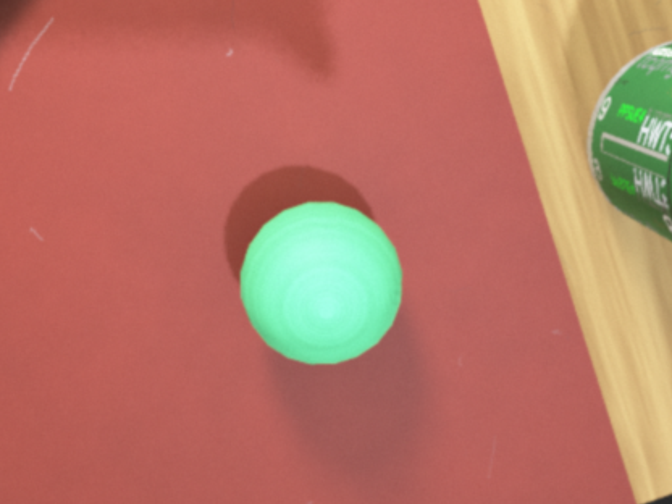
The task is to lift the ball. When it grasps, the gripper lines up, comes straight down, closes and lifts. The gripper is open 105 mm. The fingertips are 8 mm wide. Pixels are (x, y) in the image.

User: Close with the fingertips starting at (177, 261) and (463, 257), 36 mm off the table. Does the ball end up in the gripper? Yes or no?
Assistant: Yes
